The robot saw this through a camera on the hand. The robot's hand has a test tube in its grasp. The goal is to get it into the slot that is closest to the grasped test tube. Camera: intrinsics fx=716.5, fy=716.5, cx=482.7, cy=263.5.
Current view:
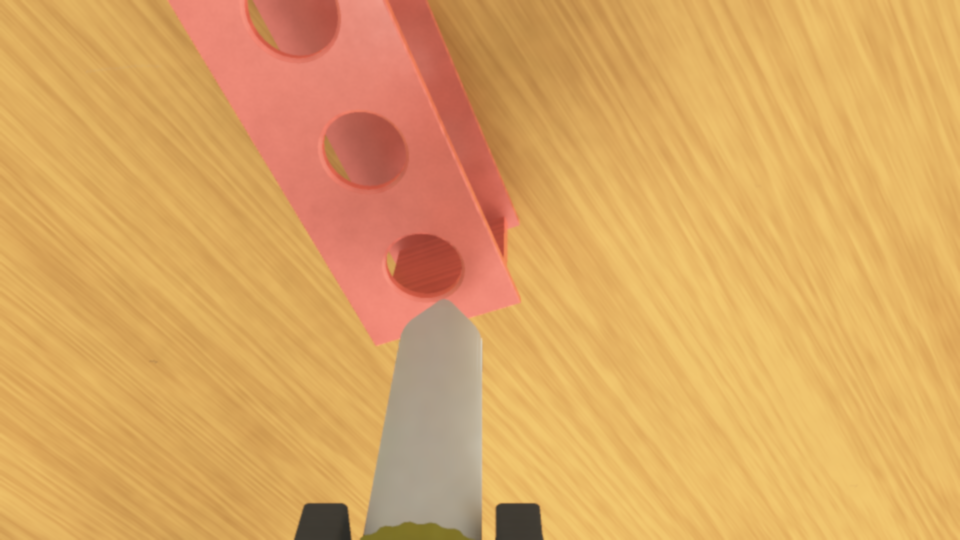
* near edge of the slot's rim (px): (428, 236)
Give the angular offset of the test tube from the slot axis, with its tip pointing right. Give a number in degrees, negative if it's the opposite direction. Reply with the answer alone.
-1
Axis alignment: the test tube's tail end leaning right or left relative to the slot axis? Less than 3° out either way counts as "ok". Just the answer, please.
ok
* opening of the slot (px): (423, 268)
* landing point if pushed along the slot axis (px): (447, 288)
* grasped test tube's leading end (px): (444, 307)
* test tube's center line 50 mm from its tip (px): (432, 431)
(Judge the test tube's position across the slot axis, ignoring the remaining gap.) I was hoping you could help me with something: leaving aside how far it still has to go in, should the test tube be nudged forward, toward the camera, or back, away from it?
forward
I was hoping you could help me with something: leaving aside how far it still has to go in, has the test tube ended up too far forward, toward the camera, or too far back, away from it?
back
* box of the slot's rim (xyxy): [385, 235, 461, 299]
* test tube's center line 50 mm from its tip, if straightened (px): (424, 447)
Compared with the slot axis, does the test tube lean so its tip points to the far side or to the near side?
far side
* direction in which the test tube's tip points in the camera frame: [0.00, -0.46, 0.89]
